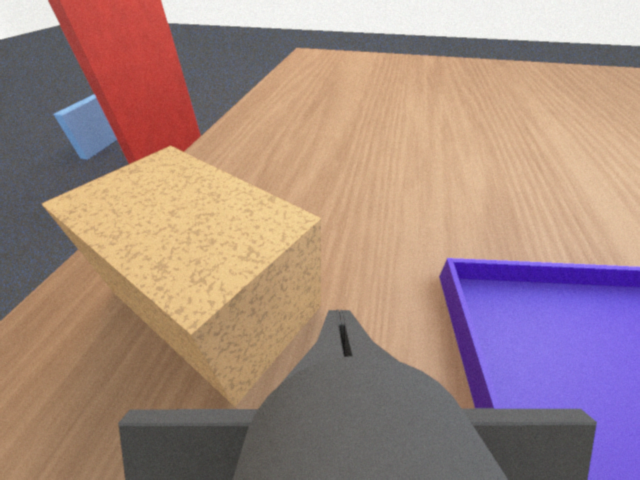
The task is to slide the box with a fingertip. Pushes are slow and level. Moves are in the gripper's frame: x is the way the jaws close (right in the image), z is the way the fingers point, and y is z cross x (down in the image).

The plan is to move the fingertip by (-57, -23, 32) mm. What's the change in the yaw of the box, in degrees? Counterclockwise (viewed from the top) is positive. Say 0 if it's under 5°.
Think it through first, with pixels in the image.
The push goes from (338, 325) to (242, 266).
In the image, it goes mostly left.
The center of mass is at (199, 261). Projected to the push's height, it's at (187, 232).
The push's line passes through the center of mass.
Pushing left, through the center of mass, slides it with almost no turn.
Answer: 0
